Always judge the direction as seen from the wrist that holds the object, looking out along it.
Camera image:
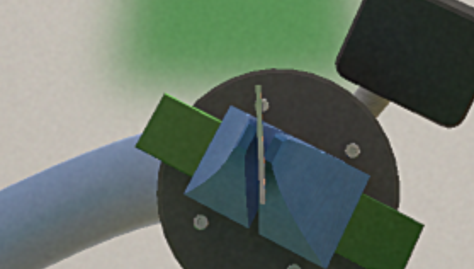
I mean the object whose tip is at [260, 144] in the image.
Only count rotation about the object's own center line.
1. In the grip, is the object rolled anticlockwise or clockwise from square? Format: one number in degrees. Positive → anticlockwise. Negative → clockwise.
-29
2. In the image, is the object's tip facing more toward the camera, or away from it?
toward
